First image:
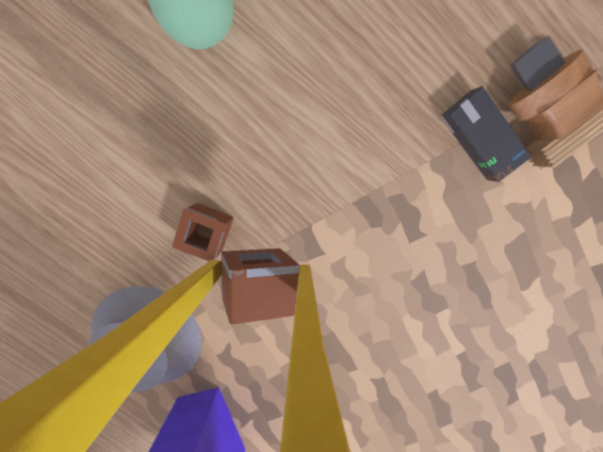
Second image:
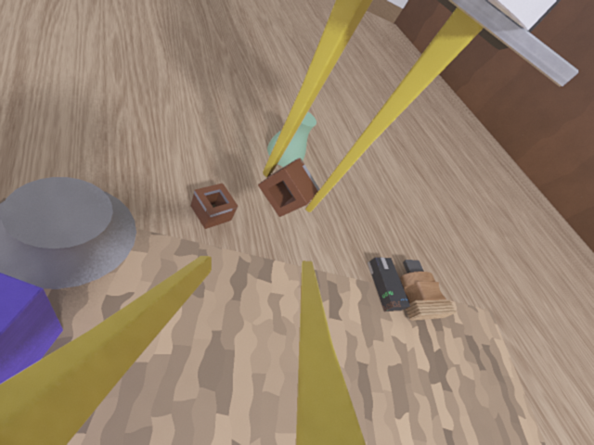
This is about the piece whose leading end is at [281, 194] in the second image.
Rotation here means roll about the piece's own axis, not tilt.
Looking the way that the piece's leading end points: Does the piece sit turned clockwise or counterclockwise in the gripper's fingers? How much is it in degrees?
22 degrees counterclockwise
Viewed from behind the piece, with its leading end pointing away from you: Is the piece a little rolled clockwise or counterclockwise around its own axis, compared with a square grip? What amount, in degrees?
22 degrees counterclockwise
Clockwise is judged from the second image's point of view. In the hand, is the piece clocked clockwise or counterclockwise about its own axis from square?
Clockwise
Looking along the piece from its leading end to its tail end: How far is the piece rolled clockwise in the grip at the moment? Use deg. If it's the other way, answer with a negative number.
22
